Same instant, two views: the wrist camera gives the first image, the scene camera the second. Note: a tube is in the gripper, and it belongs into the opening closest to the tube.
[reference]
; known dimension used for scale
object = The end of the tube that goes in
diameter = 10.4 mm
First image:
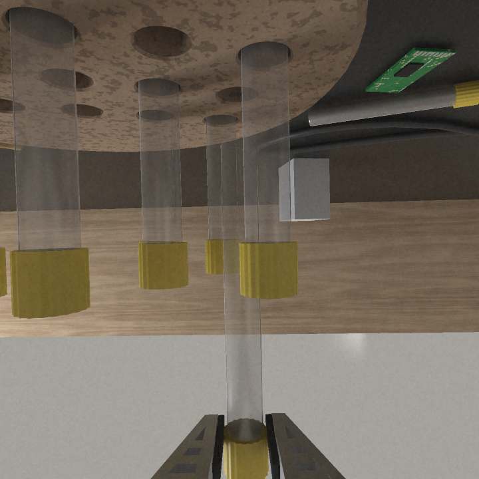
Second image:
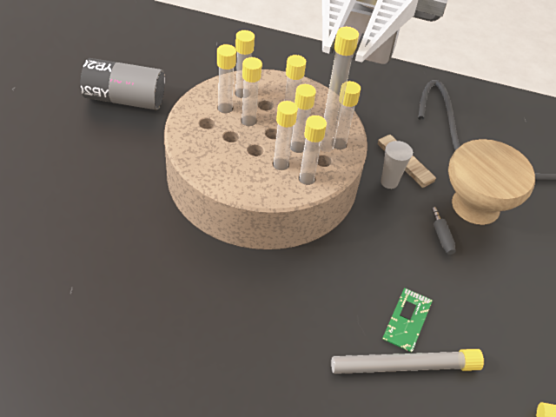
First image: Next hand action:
It's lined up and straight, so push it straight in.

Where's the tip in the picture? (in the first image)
(238, 142)

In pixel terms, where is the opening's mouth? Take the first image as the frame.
(237, 96)

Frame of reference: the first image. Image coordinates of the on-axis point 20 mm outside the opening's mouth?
(239, 167)

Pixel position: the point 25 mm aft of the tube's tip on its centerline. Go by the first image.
(240, 230)

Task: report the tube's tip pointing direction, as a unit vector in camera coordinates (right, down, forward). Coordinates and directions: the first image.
[-0.02, -1.00, -0.02]

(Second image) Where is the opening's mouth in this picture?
(323, 160)

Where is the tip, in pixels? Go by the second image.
(326, 147)

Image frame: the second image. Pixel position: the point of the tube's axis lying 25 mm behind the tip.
(331, 120)

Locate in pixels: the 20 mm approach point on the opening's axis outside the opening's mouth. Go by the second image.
(327, 140)

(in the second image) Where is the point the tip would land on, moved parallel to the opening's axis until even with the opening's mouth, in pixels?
(323, 160)

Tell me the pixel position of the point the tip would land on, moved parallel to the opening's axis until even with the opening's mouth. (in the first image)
(237, 96)
